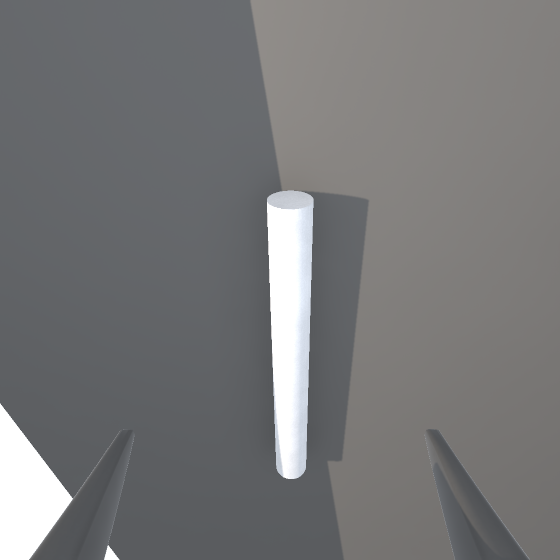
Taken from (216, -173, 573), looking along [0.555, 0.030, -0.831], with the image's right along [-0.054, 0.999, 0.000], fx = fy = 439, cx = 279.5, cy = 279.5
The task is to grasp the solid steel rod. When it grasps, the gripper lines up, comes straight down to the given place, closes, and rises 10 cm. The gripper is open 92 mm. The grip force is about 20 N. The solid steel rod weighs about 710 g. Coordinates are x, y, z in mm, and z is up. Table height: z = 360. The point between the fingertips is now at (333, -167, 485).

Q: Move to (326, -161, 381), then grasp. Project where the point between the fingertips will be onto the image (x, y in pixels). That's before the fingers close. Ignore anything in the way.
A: (292, 250)

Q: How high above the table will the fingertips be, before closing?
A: 21 mm

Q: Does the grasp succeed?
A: No

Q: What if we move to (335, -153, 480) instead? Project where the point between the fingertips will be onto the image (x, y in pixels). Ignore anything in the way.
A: (321, 427)

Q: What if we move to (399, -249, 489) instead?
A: (56, 545)

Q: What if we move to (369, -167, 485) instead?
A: (275, 495)

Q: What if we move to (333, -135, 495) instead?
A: (388, 464)
